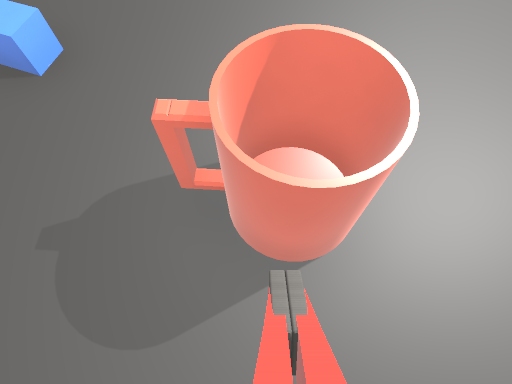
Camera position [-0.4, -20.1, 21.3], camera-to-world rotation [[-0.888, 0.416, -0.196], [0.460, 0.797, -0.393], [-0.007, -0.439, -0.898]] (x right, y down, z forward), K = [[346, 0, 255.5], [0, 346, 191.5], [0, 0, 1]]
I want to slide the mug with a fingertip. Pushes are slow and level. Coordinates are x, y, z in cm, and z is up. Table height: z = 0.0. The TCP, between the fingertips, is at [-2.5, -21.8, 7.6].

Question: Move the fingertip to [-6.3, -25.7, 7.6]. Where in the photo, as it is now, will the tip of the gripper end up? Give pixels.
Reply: [316, 172]

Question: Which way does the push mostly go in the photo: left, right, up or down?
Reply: up

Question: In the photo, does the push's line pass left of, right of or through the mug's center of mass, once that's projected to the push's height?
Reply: Right of it

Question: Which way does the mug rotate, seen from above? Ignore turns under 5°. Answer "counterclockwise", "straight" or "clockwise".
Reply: counterclockwise
